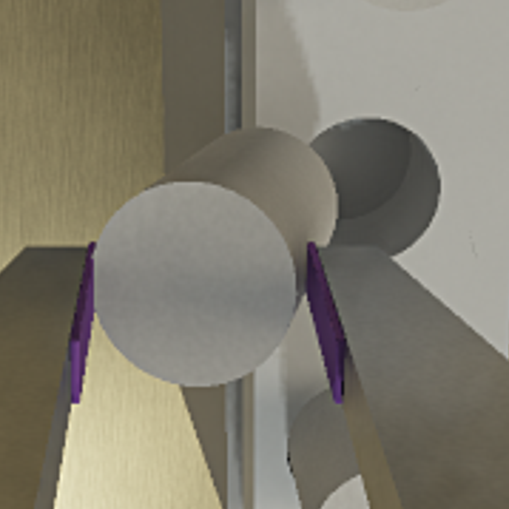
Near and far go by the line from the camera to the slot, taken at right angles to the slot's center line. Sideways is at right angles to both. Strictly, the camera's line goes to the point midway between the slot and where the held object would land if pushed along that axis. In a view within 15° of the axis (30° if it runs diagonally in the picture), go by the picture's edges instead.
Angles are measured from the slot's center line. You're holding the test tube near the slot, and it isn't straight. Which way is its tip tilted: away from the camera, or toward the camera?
away

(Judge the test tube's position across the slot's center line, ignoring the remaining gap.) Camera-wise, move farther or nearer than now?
Farther

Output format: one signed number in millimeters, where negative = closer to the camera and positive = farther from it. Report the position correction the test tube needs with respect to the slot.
8

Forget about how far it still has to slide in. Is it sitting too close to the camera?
Yes

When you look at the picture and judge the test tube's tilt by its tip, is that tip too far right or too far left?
The tip is too far right.

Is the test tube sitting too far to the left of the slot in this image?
Yes
